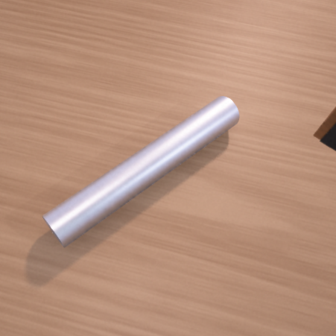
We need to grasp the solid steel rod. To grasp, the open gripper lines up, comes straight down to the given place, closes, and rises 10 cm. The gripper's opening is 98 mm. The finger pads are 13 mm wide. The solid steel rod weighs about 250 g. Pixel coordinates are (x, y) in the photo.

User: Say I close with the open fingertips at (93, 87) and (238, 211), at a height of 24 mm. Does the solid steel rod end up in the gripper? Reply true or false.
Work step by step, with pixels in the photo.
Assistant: Way in: clear.
Between the pads: nothing. They close 5 mm short of it.
Answer: false
